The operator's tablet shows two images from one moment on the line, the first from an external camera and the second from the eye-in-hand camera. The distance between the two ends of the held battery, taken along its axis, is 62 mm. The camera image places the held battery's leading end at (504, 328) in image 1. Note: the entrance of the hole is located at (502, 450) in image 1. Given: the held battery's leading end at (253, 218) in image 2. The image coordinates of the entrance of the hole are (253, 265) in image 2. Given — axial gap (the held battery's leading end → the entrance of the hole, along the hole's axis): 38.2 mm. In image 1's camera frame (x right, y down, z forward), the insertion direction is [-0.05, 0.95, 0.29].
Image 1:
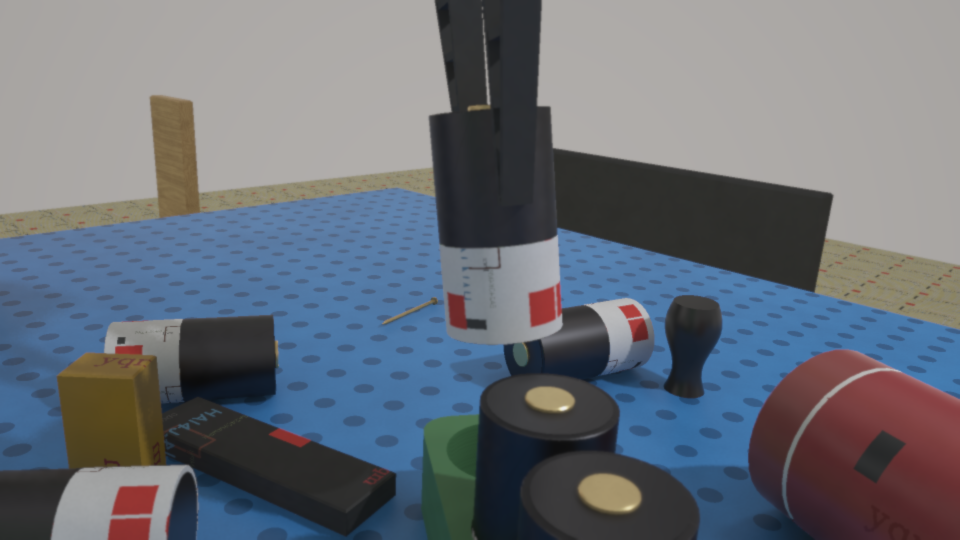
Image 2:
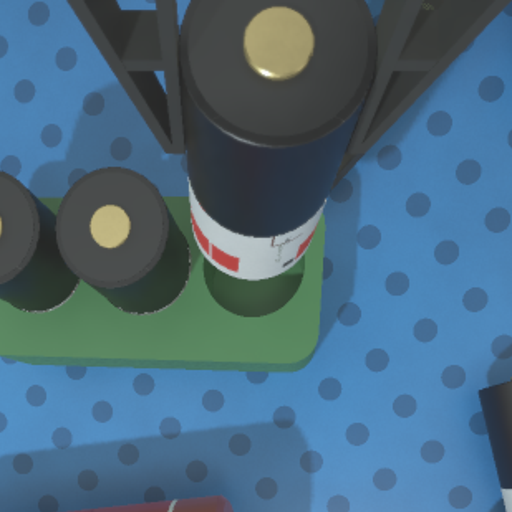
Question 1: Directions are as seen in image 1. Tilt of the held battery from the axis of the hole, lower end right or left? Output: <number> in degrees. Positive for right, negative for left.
7
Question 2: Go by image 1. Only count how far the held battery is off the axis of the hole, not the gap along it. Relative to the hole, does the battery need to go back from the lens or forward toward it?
Forward toward the lens, 2.0 mm.
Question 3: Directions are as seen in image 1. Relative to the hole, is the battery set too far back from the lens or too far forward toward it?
Too far back from the lens, 2.0 mm.
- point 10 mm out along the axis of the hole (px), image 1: (504, 420)
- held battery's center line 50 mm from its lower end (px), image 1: (492, 151)
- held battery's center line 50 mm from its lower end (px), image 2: (271, 91)
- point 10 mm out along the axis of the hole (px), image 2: (251, 256)
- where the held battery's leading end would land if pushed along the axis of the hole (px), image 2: (261, 261)
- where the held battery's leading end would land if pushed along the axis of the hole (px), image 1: (496, 446)
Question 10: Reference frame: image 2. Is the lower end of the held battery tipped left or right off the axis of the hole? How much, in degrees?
left, 8 degrees
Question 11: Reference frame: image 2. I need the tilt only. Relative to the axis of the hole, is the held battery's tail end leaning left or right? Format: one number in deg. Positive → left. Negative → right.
-8
